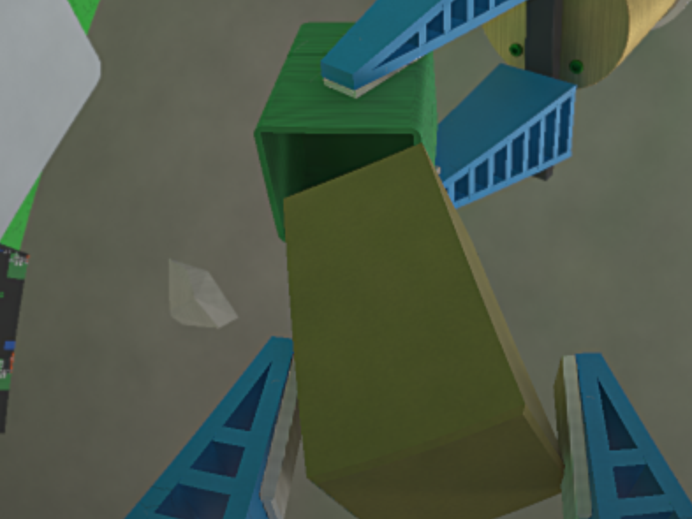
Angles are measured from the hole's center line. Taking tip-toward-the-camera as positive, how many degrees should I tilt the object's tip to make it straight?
7 degrees

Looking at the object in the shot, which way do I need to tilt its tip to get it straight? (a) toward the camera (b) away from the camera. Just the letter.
a

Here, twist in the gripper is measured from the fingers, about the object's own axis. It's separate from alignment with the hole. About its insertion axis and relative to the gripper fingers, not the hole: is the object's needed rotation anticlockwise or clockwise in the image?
clockwise

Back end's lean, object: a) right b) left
a

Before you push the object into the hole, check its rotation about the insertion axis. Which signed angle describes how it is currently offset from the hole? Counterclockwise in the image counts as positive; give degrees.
+17°

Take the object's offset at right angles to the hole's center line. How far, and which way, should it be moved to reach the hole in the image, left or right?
8.6 mm left
